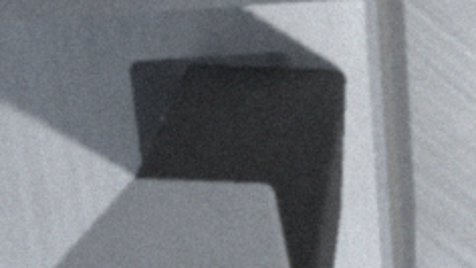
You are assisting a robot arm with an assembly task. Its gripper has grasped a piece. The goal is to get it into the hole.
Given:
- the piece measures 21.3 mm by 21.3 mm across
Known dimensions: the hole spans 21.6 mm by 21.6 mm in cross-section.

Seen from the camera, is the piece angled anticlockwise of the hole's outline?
No
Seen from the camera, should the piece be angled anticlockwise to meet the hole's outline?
Yes
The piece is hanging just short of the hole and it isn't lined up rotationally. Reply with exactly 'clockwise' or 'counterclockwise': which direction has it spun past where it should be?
clockwise
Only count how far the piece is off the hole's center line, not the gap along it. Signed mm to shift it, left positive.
6 mm
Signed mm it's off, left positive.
-6 mm
